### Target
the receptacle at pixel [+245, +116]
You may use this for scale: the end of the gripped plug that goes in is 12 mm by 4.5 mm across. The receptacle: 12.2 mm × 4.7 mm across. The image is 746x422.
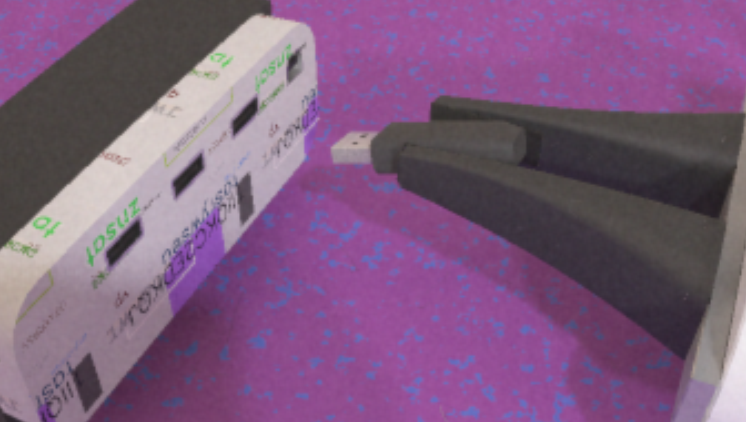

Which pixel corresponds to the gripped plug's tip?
x=341, y=147

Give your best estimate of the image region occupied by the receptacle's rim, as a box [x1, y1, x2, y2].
[231, 95, 258, 137]

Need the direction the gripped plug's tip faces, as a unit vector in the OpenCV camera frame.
[-0.89, -0.01, 0.45]

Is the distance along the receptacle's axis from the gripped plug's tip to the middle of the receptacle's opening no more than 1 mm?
no

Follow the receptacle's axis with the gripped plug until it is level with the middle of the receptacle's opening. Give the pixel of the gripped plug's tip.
x=277, y=130

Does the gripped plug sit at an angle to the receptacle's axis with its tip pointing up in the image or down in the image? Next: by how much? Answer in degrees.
14° down

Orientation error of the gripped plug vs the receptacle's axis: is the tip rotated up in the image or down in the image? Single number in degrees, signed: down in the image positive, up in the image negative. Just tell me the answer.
14

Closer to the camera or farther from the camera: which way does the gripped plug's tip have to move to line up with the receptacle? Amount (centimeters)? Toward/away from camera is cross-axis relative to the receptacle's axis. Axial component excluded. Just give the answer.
2.0 cm closer

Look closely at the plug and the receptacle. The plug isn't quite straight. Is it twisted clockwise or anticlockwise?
clockwise

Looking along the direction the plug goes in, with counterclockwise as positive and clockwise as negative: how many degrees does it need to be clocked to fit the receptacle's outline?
14°

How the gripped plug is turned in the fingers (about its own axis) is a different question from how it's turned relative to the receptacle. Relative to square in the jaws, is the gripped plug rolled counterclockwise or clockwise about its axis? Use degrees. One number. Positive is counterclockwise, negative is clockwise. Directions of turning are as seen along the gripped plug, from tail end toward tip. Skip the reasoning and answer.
-14

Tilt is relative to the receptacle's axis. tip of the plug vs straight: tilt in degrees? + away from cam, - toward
+5°

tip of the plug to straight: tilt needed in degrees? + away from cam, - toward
-5°
